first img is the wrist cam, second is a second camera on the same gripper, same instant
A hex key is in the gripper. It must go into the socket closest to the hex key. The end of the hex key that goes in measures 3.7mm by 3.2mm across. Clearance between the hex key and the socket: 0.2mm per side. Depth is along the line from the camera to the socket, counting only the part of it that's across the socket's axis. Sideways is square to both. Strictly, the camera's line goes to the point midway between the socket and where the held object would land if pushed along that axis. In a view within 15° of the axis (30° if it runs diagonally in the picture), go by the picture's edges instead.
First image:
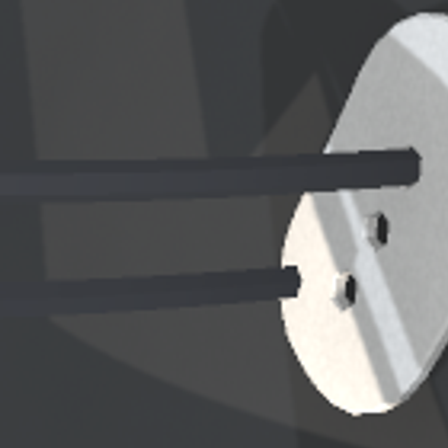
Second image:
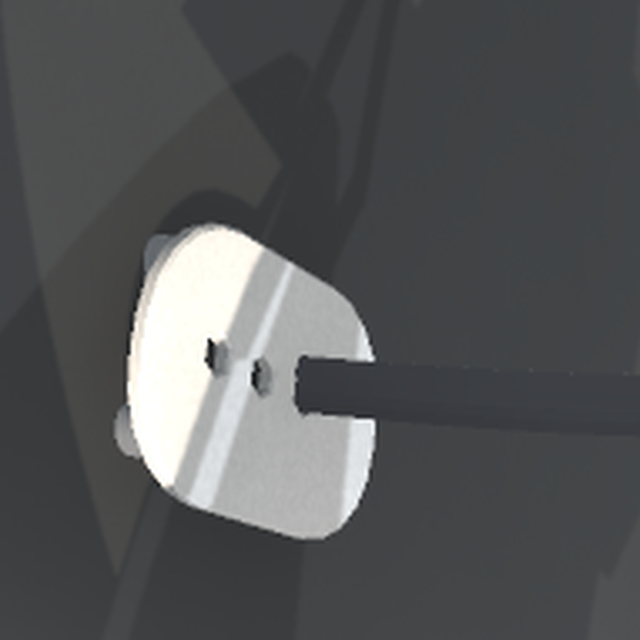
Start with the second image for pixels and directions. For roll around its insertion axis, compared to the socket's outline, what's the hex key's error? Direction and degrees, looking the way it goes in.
Clockwise 17°

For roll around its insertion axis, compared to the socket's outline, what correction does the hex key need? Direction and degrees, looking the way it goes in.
Counterclockwise 17°

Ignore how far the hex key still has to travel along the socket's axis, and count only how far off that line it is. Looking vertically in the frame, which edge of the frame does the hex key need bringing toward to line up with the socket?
The top edge

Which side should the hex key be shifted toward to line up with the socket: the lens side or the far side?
the lens side

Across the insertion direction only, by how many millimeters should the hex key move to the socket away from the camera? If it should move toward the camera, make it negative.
-2 mm
